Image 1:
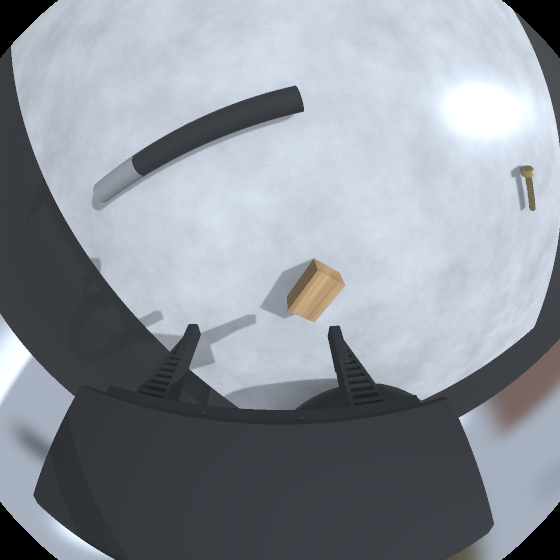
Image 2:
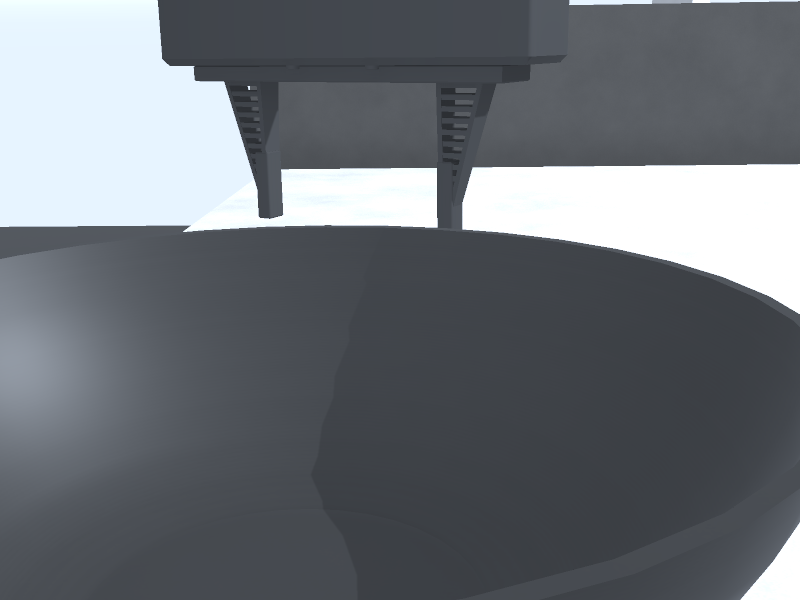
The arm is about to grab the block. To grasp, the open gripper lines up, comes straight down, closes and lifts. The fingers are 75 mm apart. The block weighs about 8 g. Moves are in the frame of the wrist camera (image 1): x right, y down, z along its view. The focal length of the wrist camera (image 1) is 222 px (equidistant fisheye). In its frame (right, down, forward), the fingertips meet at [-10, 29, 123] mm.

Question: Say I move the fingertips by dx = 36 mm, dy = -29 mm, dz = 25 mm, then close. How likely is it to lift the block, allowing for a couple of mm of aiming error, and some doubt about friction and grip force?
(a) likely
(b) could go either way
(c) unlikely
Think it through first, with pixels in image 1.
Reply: Open fingertips: [262, 279] and [369, 280]
Their height above the table: 6 mm
Way in: clear.
The fingers overlap it by 11 mm from their tips.
Width at the pads: 28 mm
Once gripped, the pads press on it about 5° from head-on.
Weight: about 8 g
Center of mass: [314, 291], 9 mm horizontally from the middle of where it's gripped
The pads can hold that.
Answer: a
